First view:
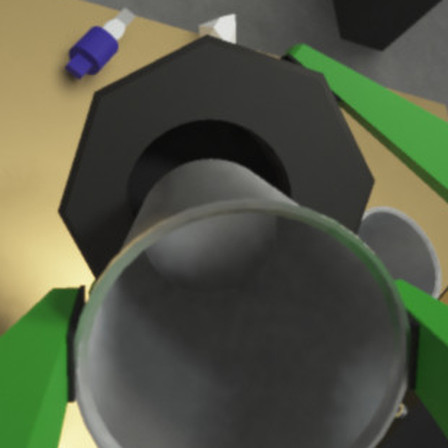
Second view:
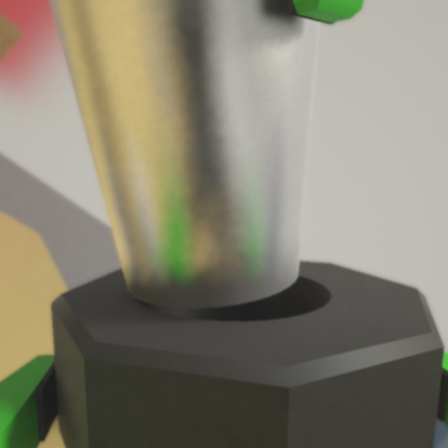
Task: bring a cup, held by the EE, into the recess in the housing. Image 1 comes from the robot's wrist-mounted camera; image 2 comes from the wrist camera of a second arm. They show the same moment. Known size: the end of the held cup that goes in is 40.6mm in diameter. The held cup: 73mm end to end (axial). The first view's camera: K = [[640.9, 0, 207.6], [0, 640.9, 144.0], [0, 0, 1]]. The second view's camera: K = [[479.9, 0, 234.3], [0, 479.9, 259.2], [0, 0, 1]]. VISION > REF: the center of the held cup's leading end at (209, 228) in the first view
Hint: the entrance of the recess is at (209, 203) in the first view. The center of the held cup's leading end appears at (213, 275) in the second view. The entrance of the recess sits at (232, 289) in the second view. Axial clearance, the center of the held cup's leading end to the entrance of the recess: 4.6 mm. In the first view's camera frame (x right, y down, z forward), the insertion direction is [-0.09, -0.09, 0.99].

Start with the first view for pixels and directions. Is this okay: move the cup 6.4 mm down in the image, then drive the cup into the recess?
No. That move goes the wrong way. Tilt the cup's rear end 7 degrees up in the image, pivoting on its tip. Shift the cup 6.4 mm up in the image. Then slide it straight in.

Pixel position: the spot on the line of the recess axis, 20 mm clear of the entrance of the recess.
(216, 217)

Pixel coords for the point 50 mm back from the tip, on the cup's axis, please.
(230, 308)

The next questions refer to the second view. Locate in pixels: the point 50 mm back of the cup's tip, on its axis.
(193, 51)

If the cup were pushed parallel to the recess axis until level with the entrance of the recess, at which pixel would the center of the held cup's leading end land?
(213, 293)

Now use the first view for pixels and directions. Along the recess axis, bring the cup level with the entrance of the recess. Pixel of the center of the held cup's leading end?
(208, 225)
